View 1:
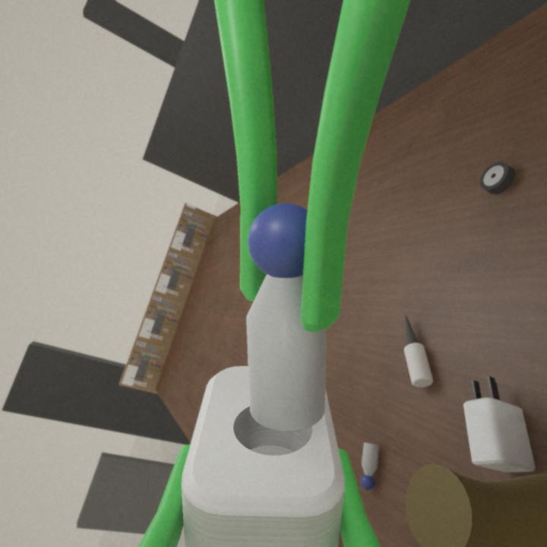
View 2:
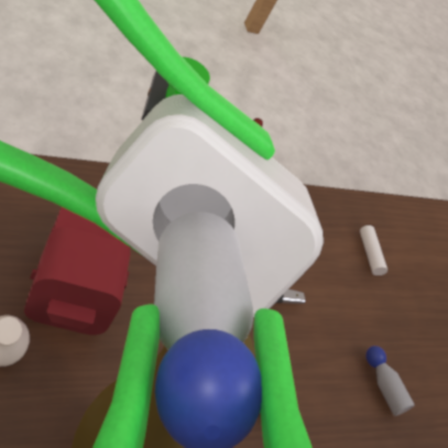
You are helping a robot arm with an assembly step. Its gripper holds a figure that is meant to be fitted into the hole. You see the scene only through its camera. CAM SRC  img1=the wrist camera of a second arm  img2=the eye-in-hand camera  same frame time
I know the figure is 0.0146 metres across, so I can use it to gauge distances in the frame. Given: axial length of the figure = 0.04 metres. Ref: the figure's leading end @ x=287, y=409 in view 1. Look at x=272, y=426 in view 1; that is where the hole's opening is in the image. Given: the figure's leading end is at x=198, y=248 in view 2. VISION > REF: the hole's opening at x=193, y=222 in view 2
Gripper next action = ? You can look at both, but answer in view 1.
Tilt the figure's rear end 3° to the right and 3° toward the viewer, pivoting on its leading end. Move the figure 0.3 cm to the left and 0.4 cm toward the viewer. Then push it straight in.
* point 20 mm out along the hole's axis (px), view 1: x=276, y=329
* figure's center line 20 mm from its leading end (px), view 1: x=286, y=313
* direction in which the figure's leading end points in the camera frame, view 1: [0.02, 0.96, 0.26]
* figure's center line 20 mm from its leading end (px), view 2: x=203, y=319
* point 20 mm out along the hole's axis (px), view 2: x=188, y=287
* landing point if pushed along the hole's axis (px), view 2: x=198, y=245
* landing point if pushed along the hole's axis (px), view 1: x=287, y=414

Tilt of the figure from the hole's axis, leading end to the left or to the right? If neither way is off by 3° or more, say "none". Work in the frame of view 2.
left

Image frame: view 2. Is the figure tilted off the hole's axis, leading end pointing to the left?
yes

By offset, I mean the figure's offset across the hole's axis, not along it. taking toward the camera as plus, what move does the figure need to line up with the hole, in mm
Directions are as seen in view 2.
+4 mm

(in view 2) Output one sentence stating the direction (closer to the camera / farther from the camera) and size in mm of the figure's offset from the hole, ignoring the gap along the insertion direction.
The figure is 4 mm farther from the camera.
